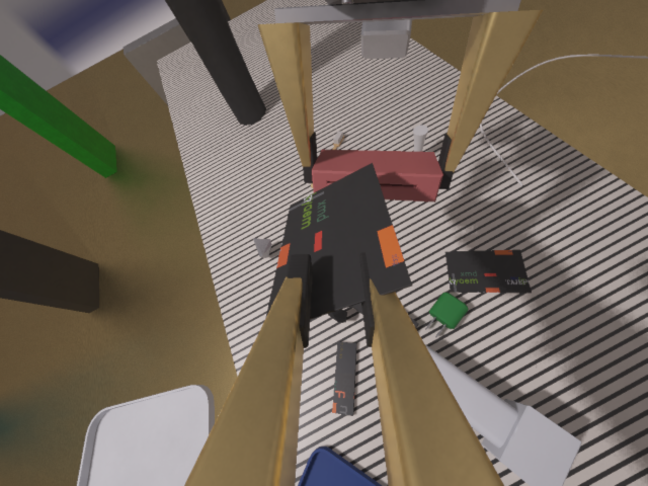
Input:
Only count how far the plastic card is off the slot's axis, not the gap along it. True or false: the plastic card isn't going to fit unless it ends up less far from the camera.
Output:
False
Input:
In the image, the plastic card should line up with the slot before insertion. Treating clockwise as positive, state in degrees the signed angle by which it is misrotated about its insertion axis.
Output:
-28°
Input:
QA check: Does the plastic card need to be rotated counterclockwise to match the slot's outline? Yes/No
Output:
No
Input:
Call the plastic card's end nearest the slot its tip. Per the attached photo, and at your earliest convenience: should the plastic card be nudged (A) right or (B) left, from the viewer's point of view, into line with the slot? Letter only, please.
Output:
A
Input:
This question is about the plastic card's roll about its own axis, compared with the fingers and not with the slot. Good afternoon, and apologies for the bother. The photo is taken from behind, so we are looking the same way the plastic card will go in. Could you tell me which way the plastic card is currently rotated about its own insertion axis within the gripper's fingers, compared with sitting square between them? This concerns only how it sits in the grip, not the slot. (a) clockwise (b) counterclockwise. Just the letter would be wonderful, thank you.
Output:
b
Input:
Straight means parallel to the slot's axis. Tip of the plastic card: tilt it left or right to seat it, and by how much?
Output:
Right by 9°
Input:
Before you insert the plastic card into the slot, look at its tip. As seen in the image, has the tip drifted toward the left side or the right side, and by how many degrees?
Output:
The left side, 9 degrees
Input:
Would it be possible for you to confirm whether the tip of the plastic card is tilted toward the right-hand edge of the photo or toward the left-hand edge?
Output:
It is tilted toward the left-hand edge.
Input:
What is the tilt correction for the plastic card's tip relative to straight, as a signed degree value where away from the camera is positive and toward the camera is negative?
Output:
-2°
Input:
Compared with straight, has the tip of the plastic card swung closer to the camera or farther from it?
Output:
farther
